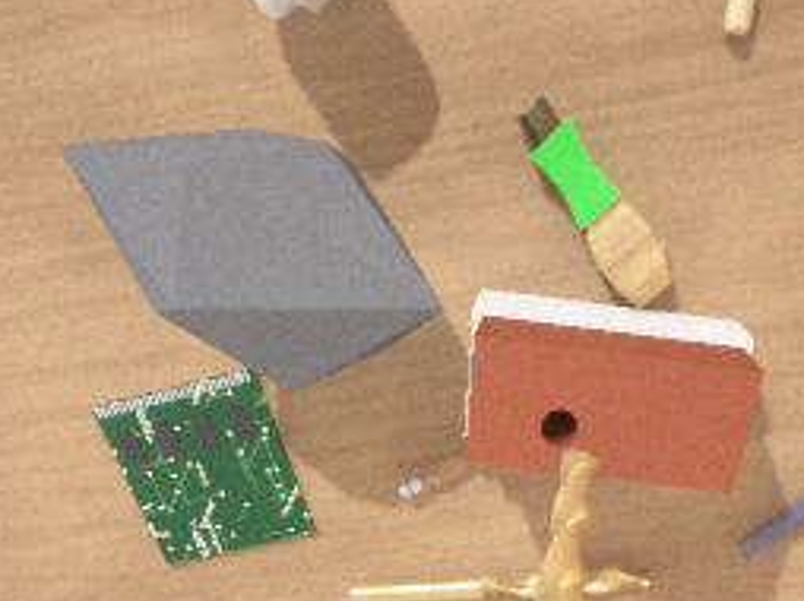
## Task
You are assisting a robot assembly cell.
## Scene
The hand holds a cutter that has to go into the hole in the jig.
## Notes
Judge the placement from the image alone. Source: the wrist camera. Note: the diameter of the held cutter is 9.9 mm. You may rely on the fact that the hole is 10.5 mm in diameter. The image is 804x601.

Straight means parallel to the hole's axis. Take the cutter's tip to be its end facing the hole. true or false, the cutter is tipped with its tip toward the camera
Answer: true
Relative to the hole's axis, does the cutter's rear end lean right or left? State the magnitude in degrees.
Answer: 5.3° left
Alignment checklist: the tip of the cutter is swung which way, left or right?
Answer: right
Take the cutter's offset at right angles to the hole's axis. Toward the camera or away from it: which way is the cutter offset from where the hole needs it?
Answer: Toward
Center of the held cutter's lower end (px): (582, 461)
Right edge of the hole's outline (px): (578, 427)
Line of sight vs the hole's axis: 16.1°
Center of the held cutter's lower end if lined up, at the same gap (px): (559, 476)
